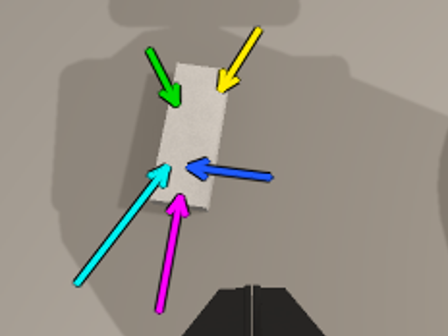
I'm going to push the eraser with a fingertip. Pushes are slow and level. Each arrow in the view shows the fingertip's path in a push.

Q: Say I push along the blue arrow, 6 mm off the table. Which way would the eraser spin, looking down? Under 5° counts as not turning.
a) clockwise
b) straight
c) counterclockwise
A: a
